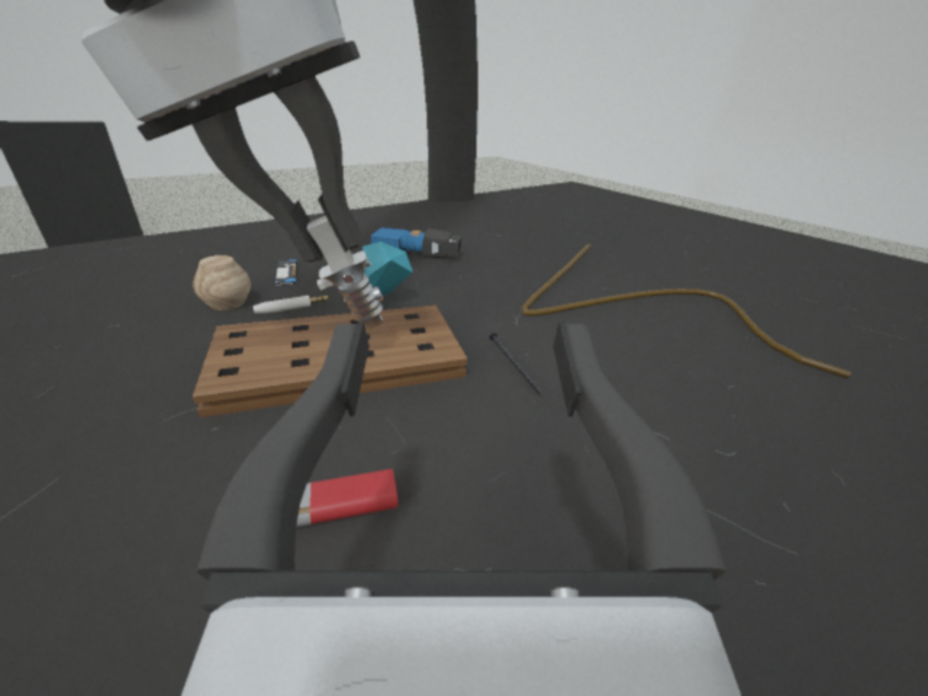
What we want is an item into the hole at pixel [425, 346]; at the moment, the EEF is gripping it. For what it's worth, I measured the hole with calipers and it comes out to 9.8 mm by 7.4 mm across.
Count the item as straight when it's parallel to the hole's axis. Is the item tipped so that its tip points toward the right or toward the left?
Its tip points toward the right.
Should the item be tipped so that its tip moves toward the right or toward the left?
Its tip should move toward the left.
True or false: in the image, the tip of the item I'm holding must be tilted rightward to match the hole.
False
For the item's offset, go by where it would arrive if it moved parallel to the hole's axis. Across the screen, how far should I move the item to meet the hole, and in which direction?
29 mm to the right
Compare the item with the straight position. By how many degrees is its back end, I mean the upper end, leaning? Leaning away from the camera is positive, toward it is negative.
-3.1°
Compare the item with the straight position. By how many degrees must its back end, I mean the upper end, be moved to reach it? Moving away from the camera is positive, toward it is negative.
+3.1°
